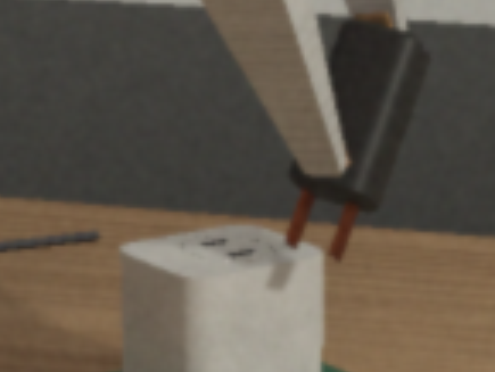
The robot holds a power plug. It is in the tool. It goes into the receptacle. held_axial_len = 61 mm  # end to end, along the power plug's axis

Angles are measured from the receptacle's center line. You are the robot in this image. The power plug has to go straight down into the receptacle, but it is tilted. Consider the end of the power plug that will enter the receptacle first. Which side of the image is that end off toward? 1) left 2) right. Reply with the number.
1
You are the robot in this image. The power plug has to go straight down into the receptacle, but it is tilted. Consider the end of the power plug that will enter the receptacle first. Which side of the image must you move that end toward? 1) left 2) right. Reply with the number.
2
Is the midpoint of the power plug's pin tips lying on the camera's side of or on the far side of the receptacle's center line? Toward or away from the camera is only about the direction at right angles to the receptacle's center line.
camera's side
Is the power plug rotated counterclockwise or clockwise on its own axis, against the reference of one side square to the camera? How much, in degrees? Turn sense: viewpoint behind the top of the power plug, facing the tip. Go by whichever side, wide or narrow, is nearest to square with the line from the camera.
Can't tell exactly from this view: probably between 33 deg clockwise and 4 deg clockwise. I'd look again from closer, or from another side.
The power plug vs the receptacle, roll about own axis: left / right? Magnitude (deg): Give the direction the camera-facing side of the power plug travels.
Hard to tell from this view: somewhere between 25 deg right and 54 deg right. I'd look again from closer, or from another side.
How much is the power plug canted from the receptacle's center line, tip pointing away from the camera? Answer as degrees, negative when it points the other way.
-24
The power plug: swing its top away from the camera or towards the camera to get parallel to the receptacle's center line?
towards
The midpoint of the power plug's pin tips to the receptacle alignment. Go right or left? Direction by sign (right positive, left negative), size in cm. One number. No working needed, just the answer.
-2.21
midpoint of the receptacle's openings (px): (227, 248)
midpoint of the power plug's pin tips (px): (312, 252)
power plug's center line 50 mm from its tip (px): (375, 74)
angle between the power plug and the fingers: 57 deg
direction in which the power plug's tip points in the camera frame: [-0.32, 0.94, -0.14]
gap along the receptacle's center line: 0.65 cm
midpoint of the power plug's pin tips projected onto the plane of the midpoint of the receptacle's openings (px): (311, 276)
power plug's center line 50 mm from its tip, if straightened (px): (313, 59)
